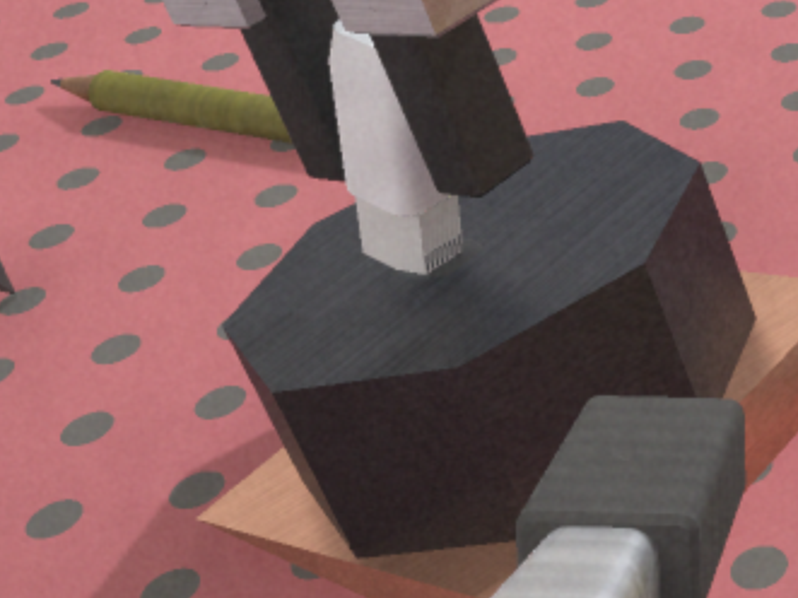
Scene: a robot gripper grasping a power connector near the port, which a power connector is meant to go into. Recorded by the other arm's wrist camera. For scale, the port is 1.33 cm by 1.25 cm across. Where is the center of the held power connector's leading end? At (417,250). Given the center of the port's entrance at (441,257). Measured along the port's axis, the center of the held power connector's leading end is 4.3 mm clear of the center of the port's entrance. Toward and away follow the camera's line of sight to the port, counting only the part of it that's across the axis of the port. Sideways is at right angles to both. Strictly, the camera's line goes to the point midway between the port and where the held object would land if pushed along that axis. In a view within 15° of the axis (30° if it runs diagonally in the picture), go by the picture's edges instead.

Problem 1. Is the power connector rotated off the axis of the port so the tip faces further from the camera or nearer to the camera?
Further
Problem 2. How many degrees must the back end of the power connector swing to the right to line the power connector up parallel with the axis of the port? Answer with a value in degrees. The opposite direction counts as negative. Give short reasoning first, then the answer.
Tip at (417,250)
20 mm back along its center line: (406,153)
If it were straight, that would be at (373,151)
The difference has a component of 29.4 px to the right
At about 6.33 px/mm, that's 29.4 / 6.33 = 4.6 mm
Its back end leans asin(4.6 / 20) = 13° that way, so its tip points to the left
=> -13
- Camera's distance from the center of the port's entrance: 31.7 cm
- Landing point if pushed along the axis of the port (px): (426,271)
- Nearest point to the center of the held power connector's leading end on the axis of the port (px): (432,237)
